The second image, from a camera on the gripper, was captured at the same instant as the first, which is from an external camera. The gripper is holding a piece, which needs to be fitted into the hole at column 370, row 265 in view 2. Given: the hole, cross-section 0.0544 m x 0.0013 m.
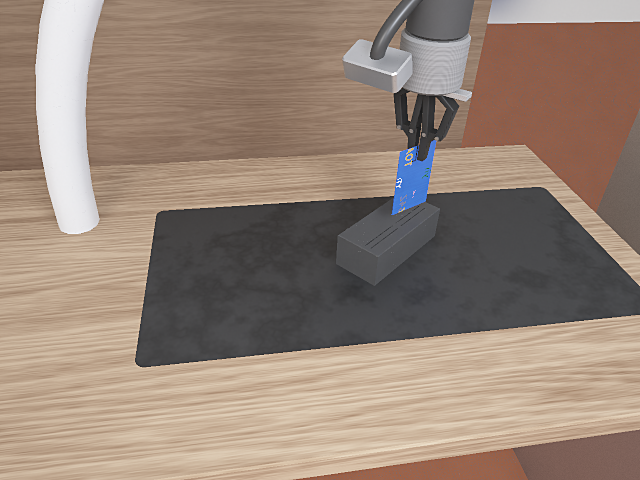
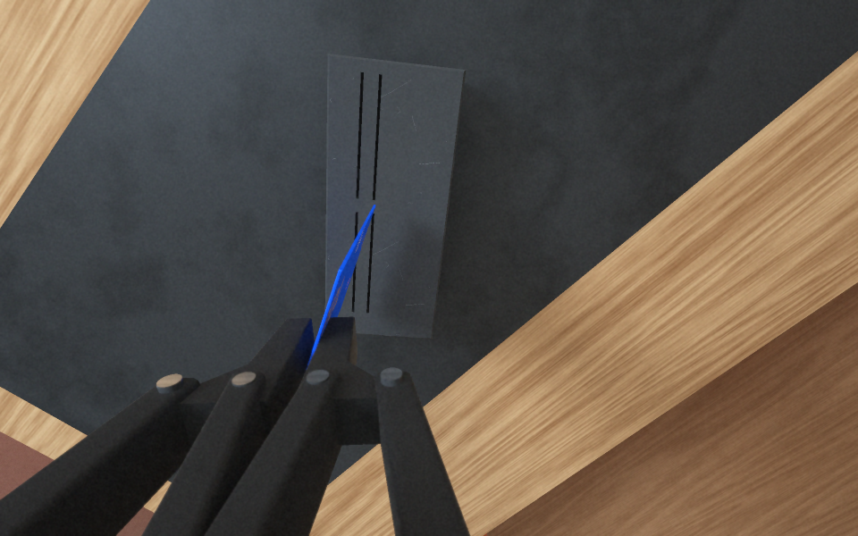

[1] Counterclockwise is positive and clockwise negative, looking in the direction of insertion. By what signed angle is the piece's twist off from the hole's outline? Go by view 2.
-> -15.1°
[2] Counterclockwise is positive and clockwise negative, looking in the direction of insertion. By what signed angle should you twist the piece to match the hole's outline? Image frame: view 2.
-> +15.1°
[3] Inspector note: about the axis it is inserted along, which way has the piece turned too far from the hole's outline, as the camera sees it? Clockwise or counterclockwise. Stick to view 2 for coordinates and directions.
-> clockwise
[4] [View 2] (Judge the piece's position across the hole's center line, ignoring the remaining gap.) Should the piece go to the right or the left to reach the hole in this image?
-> The right
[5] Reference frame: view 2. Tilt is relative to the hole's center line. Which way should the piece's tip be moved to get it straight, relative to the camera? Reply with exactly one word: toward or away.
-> toward
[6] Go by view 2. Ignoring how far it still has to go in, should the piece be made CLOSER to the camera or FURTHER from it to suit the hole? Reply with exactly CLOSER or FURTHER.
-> FURTHER
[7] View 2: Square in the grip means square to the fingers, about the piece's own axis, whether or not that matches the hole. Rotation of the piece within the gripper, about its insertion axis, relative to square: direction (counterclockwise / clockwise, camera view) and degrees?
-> clockwise, 21.9°
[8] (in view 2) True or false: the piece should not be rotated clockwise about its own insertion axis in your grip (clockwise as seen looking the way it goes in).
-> True
